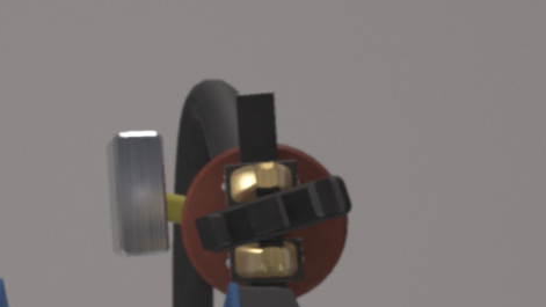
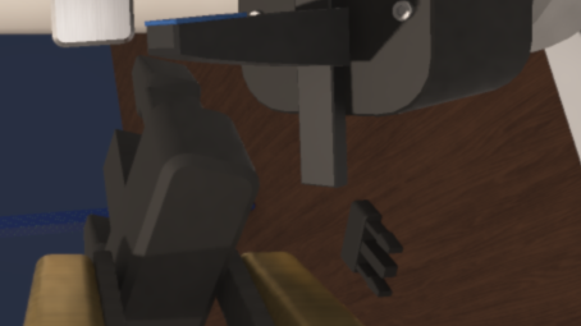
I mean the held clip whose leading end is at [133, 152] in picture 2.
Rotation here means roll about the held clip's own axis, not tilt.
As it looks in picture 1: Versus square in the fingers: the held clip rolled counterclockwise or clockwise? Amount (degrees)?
Counterclockwise, 14°

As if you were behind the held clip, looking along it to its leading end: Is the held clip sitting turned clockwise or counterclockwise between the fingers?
Clockwise
